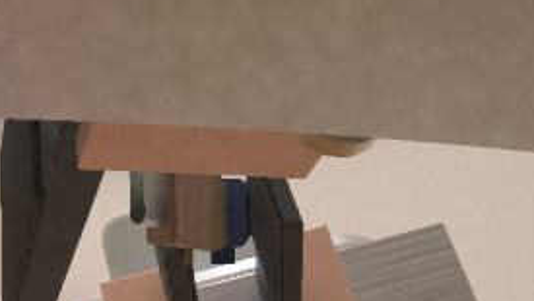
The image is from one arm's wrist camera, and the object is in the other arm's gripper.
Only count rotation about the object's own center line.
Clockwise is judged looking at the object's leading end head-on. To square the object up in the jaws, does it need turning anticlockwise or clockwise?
Anticlockwise
